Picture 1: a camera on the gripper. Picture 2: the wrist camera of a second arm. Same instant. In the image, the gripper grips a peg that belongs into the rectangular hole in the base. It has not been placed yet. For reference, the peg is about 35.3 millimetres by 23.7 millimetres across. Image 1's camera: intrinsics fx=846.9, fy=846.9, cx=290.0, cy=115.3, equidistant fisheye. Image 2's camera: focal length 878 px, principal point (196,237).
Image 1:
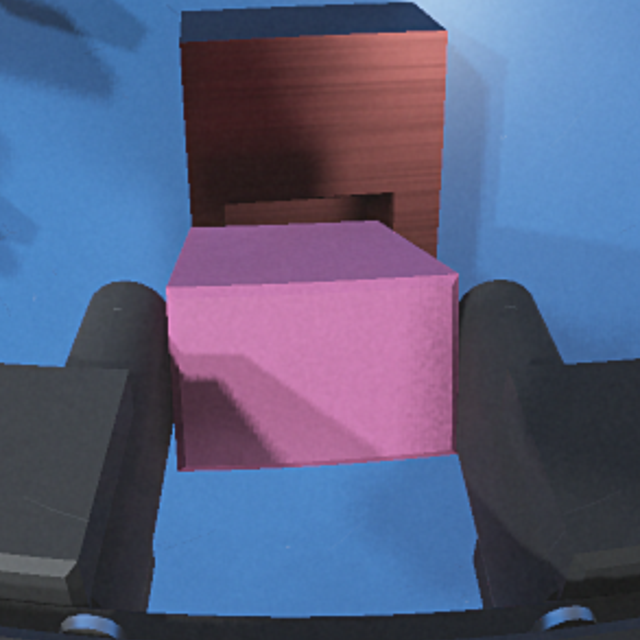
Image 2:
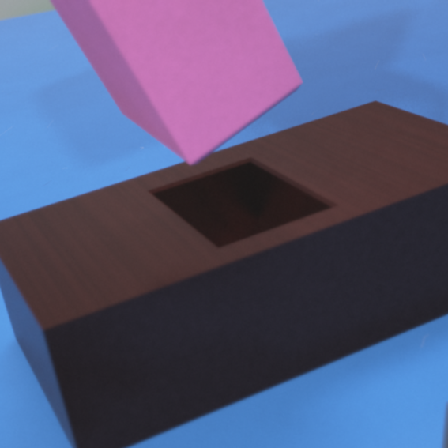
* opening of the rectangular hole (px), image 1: (309,250)
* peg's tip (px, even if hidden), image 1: (286,285)
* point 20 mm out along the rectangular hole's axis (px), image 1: (322,298)
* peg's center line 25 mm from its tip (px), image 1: (295,313)
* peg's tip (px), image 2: (207,104)
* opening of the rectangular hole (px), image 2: (236,197)
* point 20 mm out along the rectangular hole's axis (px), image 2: (220,104)
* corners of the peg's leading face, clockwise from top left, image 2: (131,116), (217,54), (296,90), (196,164)
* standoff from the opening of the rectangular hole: 0.0230 m
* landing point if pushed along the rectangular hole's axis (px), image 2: (227,217)
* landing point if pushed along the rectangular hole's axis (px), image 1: (274,230)

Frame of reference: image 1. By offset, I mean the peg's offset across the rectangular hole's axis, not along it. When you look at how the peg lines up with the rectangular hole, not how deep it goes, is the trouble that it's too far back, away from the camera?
No

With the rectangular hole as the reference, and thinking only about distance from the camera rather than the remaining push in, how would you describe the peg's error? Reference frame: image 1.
Closer to the camera than the target

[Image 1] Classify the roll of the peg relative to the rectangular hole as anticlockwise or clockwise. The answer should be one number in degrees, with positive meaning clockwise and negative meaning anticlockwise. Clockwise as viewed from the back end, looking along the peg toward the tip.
1

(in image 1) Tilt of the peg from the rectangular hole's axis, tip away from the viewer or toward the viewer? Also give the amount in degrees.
20 deg away

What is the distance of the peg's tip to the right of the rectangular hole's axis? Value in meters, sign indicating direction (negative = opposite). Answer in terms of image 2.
-0.0024

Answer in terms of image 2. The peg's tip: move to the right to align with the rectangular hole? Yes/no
yes

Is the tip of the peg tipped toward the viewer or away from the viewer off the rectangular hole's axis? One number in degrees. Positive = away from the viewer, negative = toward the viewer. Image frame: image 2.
9

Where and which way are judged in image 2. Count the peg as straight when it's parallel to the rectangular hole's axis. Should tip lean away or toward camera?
toward

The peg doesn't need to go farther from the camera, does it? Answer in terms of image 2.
Yes, it does.
